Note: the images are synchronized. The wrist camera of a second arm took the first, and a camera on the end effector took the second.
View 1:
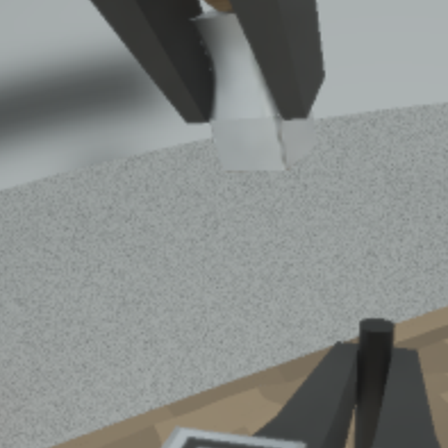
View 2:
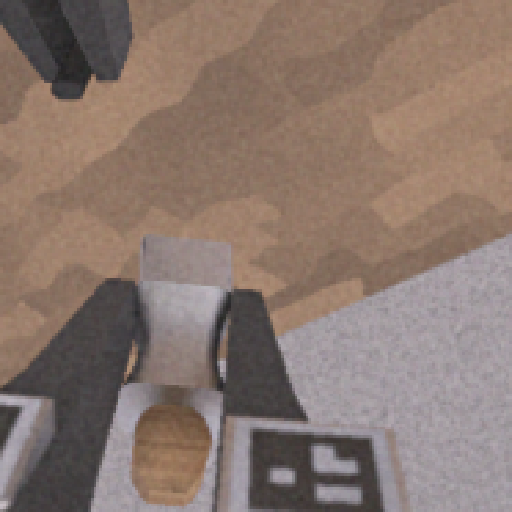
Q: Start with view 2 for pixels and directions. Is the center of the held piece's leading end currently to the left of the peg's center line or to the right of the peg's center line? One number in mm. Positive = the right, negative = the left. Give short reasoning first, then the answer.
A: Leading end at [184, 265], peg at [66, 91]
Gap along the axis ≈ 25.9 mm
Pushed straight on, it lands at [210, 163]
Its miss has a component of 160.7 px to the right
Scale that way ≈ 5.04 px/mm
Offset = 160.7 / 5.04 = 31.9 mm
=> +31.9
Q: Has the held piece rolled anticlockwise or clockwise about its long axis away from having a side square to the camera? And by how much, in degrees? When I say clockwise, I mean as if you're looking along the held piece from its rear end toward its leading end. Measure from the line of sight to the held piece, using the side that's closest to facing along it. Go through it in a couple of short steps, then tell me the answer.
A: Across its leading end, its midline runs from [140, 260] to [227, 270]
Square to the camera, that would run from [139, 261] to [228, 268]
So it's rolled about 3° clockwise
=> clockwise, 3°
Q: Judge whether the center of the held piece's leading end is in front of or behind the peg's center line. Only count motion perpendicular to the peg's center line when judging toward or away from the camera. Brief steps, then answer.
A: View 2: leading end at [184, 265], peg at [66, 91]
View 1: leading end at [270, 157], peg at [377, 325]
Let g be the gap along the axis, d the offset away from view 2's camera, and s the offset to the right in view 2
s ≈ 31.9 mm
In view 2 it looks 19.6 mm out along the axis: 0.72 g + 0.68 d - 0.1 s = 19.6
In view 1 it looks -24.4 mm across the axis (right is positive): 0.51 d - 0.86 s = -24.4
Solving: g = 26.0 mm, d = 5.9 mm
=> behind
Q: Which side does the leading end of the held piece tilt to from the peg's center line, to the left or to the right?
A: left
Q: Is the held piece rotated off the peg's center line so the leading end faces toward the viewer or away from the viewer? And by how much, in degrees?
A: away, 11°
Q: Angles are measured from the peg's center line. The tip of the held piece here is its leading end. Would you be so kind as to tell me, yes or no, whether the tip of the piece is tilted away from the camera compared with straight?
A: Yes
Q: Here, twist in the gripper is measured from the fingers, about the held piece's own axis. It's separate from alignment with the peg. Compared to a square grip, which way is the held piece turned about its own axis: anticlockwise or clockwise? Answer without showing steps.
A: clockwise
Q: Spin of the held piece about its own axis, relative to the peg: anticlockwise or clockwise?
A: clockwise
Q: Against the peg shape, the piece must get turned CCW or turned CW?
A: CCW
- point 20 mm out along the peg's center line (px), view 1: [383, 228]
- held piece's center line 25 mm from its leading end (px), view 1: [245, 41]
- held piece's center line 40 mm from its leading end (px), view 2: [169, 457]
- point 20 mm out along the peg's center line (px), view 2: [32, 164]
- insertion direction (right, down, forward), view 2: [0.20, -0.83, 0.52]
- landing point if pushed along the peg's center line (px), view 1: [271, 268]
